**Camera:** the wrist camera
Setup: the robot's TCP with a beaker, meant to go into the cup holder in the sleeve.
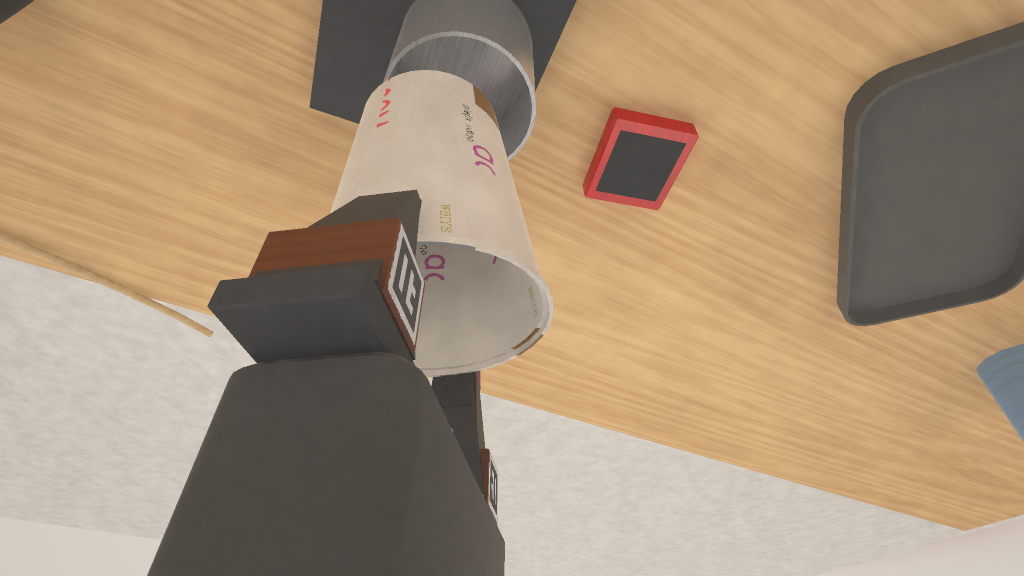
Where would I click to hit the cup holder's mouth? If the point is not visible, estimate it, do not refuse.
(459, 110)

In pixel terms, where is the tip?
(430, 130)

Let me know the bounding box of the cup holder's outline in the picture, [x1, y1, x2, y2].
[385, 36, 531, 171]

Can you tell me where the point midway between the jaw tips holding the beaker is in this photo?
(429, 296)

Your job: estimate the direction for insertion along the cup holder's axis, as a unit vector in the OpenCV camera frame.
[0.00, -0.74, 0.67]

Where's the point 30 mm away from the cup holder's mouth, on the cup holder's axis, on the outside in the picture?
(453, 156)

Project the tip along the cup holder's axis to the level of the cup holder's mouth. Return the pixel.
(433, 114)

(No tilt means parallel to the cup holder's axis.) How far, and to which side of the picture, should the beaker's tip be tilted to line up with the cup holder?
6° to the right

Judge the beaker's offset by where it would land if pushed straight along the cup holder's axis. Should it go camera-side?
Yes.

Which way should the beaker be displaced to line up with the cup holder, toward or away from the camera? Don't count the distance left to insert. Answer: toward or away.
toward

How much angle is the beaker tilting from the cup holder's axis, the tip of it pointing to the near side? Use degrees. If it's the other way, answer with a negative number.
+6

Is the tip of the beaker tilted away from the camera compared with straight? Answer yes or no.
no

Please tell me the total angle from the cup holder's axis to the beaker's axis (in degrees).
9 degrees
